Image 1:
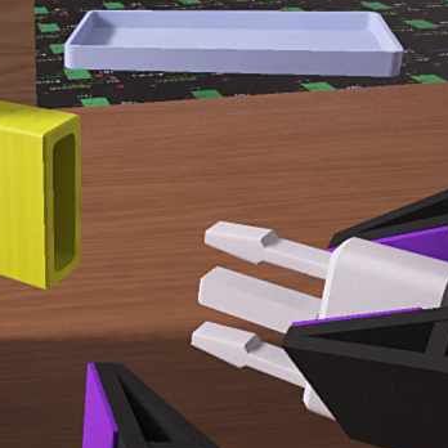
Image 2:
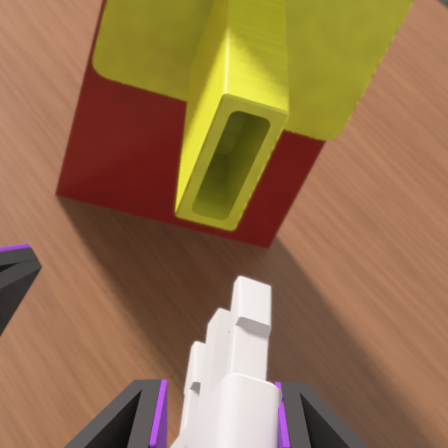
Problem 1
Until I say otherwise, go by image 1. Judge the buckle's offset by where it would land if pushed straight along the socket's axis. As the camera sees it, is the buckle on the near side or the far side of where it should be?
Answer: the far side
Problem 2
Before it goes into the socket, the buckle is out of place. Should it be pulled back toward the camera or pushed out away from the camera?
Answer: Pulled back
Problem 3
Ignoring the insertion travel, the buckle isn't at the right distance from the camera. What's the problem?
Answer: It's too far from the camera.
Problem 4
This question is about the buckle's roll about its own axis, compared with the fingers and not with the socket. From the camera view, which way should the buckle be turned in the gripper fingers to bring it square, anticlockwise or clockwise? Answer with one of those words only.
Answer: anticlockwise
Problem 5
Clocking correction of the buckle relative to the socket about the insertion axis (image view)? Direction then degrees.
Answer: CCW 4 deg
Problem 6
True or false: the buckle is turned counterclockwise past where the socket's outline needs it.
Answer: False
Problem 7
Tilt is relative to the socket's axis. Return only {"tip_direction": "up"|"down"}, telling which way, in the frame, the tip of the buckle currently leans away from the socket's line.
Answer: {"tip_direction": "up"}
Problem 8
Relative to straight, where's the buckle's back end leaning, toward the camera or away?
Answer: It's leaning toward the camera.
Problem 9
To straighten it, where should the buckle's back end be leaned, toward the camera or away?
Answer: It should be leaned away from the camera.
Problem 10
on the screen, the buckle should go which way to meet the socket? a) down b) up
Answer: b
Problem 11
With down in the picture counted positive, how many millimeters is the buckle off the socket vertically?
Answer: 6.3 mm
